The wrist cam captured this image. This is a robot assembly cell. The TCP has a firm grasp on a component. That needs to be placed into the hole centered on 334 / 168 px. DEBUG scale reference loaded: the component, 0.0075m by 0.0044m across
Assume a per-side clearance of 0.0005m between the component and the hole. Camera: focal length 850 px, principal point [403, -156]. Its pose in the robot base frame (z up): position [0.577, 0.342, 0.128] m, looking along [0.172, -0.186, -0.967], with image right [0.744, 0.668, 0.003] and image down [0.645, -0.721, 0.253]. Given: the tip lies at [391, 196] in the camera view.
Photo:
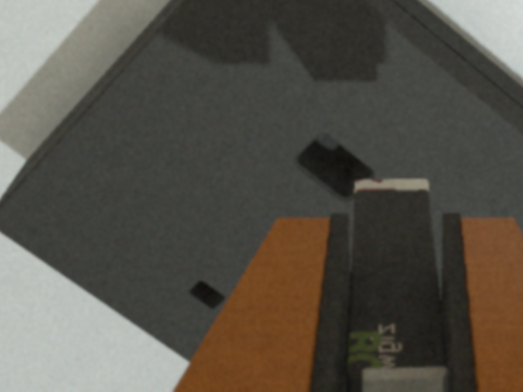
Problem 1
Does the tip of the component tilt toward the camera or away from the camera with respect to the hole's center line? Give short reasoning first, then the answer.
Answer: If it were straight, the component would be seen about 37° from end-on
It's seen about 30° from end-on
Its tail end leans 37 - 30 = 7° toward the camera, so its tip points away from the camera
Answer: Away
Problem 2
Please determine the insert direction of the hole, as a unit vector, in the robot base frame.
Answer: [0.00, 0.00, -1.00]
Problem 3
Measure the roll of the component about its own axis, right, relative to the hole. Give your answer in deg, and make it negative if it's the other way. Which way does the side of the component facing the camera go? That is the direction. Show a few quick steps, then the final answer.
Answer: Across its tip, its midline runs from [359, 197] to [423, 196]
Matched to the hole, that would run from [367, 177] to [415, 216]
So it's rolled about 42° left
Answer: -42
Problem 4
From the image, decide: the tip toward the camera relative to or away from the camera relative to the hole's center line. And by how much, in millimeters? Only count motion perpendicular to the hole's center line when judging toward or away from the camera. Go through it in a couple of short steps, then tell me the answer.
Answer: Tip at [391, 196], hole at [334, 168]
Gap along the axis ≈ 15.1 mm
Pushed straight in, it lands at [393, 114]
Its miss has a component of 57.2 px toward the camera
Scale that way ≈ 7.24 px/mm
Offset = 57.2 / 7.24 = 7.9 mm
Answer: 7.9 mm toward
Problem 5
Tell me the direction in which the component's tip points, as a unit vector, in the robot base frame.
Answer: [0.06, -0.11, -0.99]
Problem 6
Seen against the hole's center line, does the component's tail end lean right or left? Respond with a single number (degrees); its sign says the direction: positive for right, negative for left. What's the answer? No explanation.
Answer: 1
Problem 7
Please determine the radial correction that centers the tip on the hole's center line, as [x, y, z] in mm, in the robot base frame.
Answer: [-0.4, -10.3, 0.0]
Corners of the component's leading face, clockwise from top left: [359, 181], [423, 180], [423, 211], [360, 213]
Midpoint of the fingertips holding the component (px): [396, 287]
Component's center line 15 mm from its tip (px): [394, 292]
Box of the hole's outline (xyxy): [293, 133, 375, 202]
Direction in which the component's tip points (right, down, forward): [-0.03, -0.14, 0.99]
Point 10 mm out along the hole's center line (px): [327, 224]
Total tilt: 7°
